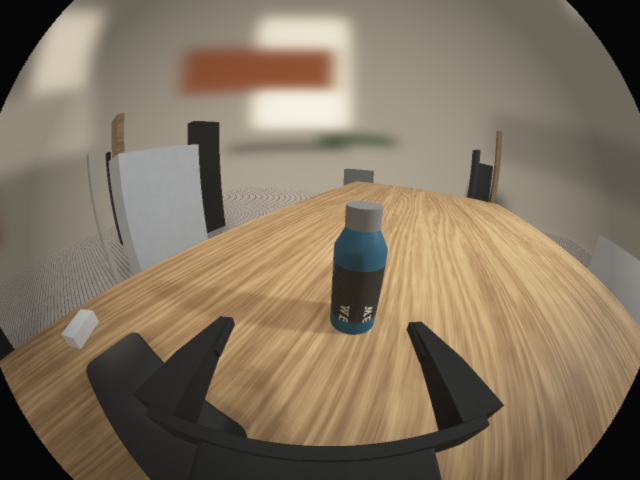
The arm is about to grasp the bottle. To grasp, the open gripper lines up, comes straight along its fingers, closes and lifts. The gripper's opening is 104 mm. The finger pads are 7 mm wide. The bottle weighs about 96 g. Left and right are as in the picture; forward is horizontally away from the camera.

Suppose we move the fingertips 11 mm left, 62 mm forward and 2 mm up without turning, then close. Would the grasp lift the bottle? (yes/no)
no
